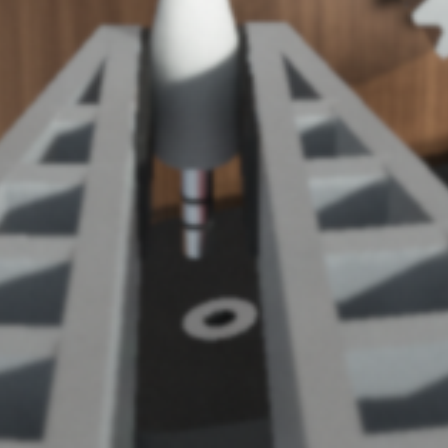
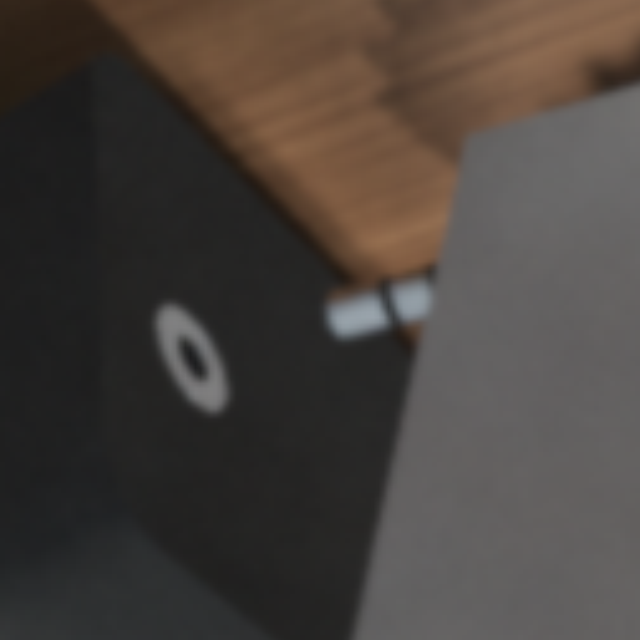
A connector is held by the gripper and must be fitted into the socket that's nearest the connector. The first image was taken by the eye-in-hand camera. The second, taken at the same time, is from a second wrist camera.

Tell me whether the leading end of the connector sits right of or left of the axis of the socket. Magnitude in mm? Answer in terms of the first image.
0.5 mm left

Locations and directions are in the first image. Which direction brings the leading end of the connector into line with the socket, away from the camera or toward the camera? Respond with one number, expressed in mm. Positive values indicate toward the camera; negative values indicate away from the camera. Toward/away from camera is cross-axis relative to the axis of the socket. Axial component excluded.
-3.4

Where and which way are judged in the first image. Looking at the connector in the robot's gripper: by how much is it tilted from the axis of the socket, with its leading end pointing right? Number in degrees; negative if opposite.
-9

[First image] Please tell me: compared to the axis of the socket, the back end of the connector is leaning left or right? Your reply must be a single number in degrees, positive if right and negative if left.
9

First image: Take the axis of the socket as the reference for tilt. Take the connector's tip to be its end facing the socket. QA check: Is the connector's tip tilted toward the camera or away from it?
The tip is tilted 7° away from the camera.

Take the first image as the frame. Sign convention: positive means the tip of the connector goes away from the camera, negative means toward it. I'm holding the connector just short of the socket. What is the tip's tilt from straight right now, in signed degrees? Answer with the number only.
7

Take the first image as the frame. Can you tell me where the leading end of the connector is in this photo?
(198, 252)

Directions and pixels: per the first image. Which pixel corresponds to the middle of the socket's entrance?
(219, 318)

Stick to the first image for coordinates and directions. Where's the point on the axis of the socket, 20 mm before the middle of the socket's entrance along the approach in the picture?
(186, 176)

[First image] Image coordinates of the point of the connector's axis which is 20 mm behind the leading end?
(195, 101)

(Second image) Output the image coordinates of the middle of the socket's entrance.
(191, 358)

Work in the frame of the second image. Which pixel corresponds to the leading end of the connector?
(331, 318)

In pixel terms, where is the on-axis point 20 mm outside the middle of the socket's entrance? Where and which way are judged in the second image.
(427, 232)

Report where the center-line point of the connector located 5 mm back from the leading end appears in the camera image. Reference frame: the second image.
(398, 299)

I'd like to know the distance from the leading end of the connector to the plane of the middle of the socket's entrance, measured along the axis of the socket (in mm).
11.8

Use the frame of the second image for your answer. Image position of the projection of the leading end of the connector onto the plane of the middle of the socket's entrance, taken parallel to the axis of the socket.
(192, 391)

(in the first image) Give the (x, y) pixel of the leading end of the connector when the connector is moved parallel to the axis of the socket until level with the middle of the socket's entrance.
(218, 334)
